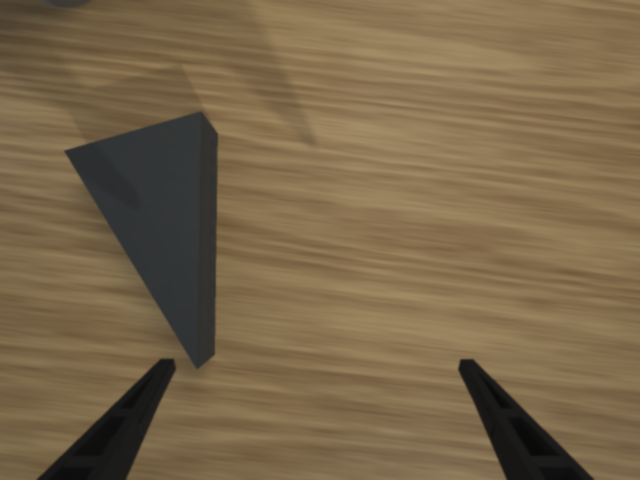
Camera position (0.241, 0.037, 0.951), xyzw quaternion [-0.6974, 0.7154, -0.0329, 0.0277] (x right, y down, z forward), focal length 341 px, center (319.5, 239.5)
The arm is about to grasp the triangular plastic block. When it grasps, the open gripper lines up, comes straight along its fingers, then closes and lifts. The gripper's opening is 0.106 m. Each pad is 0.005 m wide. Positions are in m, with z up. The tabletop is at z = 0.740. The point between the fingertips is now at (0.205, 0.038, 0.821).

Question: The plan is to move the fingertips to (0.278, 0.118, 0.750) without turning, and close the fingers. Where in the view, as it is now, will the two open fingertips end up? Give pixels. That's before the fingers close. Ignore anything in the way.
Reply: (91, 209) and (269, 210)

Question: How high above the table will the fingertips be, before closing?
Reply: 0.010 m

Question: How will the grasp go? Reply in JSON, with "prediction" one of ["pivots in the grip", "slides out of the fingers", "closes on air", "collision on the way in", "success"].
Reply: {"prediction": "success"}
